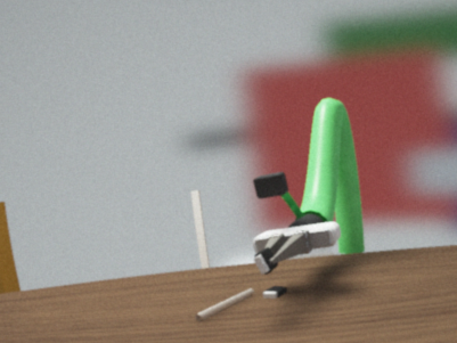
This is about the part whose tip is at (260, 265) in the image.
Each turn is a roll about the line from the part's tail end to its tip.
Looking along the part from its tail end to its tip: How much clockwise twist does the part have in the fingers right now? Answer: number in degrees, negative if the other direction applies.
20
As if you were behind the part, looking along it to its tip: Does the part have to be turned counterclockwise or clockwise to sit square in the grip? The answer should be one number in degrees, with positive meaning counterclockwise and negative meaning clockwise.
20
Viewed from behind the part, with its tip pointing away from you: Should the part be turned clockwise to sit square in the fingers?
no
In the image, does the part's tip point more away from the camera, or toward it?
toward
